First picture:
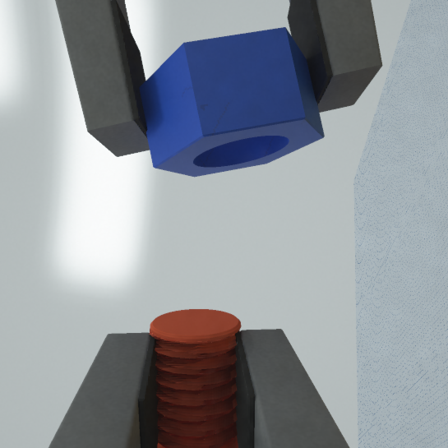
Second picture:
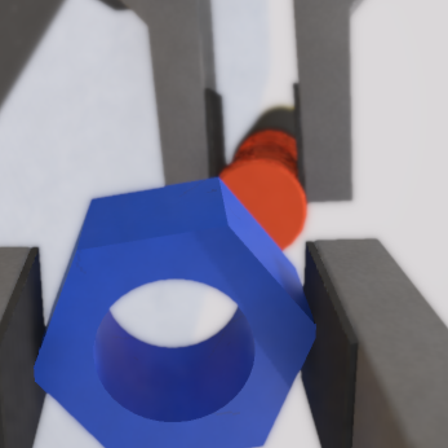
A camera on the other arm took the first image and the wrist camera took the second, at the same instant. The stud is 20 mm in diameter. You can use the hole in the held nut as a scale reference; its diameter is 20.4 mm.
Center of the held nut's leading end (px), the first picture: (240,152)
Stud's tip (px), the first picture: (195,320)
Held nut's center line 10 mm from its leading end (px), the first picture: (231,106)
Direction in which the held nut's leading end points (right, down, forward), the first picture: [0.20, 0.98, -0.06]
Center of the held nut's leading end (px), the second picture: (173,286)
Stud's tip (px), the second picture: (256,210)
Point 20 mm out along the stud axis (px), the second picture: (248,236)
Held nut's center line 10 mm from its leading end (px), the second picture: (174,322)
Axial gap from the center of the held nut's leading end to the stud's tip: 35.0 mm
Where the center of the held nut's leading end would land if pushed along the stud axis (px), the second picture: (206,228)
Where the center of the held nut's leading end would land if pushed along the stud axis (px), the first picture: (241,315)
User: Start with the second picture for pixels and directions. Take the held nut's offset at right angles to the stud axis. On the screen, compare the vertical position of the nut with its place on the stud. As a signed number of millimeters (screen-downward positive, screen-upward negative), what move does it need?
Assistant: -4.1 mm
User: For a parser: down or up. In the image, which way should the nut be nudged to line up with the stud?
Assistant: up
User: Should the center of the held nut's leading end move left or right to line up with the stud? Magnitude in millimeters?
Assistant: 9.9 mm right
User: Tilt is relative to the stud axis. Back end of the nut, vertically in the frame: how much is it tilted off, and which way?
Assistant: 10°, down
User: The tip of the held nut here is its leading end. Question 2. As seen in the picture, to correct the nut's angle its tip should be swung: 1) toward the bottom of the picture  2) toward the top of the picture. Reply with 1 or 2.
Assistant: 1
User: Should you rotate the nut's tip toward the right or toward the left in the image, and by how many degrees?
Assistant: Toward the right, 11°
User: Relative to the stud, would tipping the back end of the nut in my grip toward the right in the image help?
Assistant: No
